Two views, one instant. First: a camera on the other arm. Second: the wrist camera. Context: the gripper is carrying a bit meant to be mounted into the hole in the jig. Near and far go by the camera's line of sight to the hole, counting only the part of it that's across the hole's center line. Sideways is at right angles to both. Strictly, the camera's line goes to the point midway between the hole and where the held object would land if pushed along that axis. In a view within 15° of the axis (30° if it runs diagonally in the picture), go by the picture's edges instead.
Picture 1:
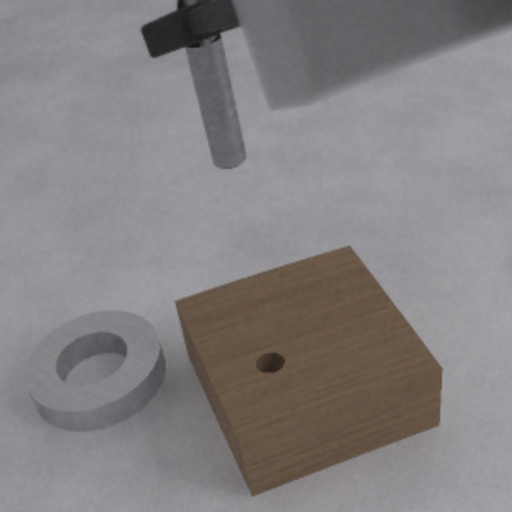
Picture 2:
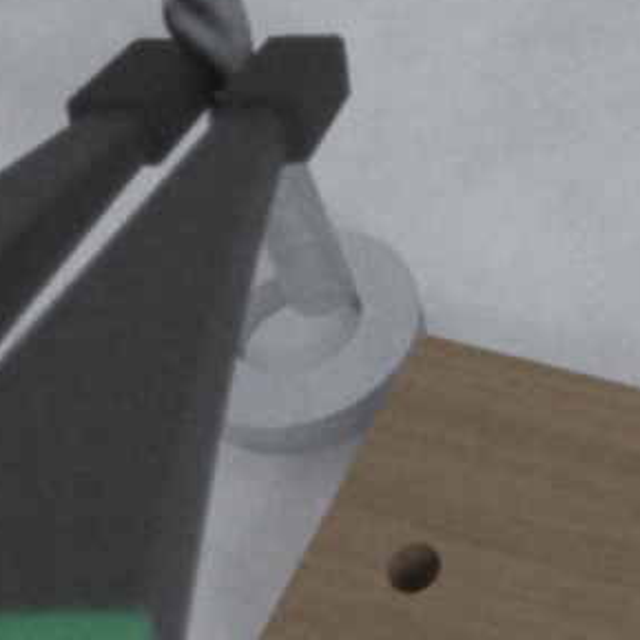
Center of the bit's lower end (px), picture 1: (230, 161)
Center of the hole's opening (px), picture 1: (270, 362)
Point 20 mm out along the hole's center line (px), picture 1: (261, 305)
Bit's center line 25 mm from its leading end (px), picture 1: (207, 62)
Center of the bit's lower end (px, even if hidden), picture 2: (324, 295)
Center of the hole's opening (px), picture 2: (413, 567)
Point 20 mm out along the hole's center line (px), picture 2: (390, 497)
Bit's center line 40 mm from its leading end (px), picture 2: (213, 36)
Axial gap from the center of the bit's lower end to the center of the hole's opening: 61.5 mm
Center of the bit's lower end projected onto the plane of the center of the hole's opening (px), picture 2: (408, 551)
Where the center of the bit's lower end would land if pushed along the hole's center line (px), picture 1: (261, 360)
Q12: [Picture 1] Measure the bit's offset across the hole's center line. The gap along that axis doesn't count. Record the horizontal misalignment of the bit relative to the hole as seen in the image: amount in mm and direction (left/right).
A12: 2.2 mm left
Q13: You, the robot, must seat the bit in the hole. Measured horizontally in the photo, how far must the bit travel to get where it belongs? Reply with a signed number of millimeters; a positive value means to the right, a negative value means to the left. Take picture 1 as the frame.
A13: +2.2 mm
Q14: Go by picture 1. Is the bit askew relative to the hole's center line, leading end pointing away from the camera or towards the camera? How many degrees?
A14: Away, 1°
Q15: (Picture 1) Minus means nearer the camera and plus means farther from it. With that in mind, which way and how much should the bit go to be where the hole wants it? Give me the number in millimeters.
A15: -1.7 mm
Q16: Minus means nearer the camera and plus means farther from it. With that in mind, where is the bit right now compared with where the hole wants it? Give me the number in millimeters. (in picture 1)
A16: +1.7 mm
